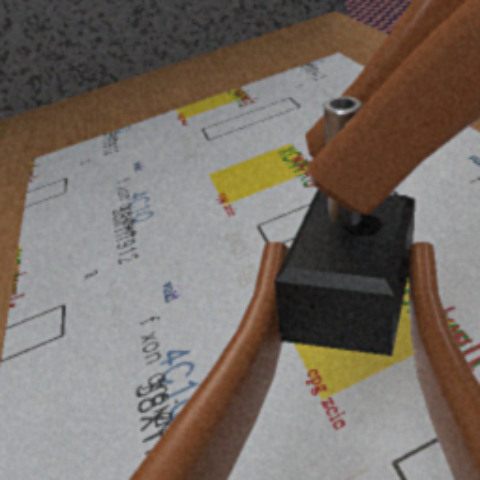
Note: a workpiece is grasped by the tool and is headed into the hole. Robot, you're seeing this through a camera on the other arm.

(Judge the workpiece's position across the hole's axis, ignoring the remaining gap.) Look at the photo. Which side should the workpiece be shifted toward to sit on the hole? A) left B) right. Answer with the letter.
B
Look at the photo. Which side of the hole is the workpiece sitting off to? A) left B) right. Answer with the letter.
A
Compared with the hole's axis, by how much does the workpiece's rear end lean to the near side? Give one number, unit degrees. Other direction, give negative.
0
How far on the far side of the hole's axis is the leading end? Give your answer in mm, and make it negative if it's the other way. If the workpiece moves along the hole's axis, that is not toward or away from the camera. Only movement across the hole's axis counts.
-0.3
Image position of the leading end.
(345, 216)
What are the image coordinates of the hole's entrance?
(362, 225)
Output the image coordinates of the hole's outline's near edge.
(363, 236)
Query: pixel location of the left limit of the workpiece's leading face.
(328, 216)
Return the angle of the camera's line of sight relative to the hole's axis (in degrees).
55
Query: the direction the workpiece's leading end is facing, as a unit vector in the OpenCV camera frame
[-0.01, 0.83, 0.56]
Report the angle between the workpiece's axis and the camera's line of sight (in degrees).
55
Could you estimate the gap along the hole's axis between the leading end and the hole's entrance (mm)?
2.7
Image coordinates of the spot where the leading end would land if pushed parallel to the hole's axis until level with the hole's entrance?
(345, 226)
